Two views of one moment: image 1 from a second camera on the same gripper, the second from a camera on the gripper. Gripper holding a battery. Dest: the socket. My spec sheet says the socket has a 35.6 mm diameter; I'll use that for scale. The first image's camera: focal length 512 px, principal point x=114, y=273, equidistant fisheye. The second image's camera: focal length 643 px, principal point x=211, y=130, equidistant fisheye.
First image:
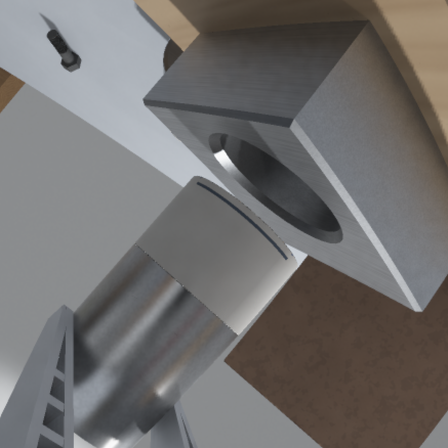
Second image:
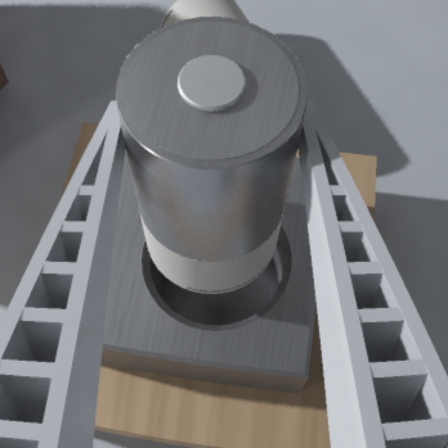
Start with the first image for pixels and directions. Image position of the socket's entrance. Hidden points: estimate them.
x=274, y=189
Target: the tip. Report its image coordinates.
x=245, y=221
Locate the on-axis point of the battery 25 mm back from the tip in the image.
x=177, y=299
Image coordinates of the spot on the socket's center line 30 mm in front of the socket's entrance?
x=195, y=289
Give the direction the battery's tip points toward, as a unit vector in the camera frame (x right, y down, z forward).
[0.66, -0.75, -0.08]
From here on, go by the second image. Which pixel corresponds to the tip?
x=211, y=232
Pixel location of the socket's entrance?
x=216, y=258
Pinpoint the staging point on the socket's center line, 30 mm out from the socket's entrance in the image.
x=213, y=211
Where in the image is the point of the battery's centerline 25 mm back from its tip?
x=211, y=185
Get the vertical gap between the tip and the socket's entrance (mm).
9.7
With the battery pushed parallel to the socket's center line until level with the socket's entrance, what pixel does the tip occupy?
x=212, y=246
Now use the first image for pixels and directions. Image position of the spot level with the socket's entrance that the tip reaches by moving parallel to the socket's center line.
x=269, y=190
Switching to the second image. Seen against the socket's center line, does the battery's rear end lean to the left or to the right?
Right
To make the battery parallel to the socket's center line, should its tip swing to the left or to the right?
Right
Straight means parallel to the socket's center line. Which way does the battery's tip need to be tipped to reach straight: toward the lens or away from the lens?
Away from the lens, by 1.5°.
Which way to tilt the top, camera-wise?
Toward the camera.
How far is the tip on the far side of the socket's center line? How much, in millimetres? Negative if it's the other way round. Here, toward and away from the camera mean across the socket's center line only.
3.5
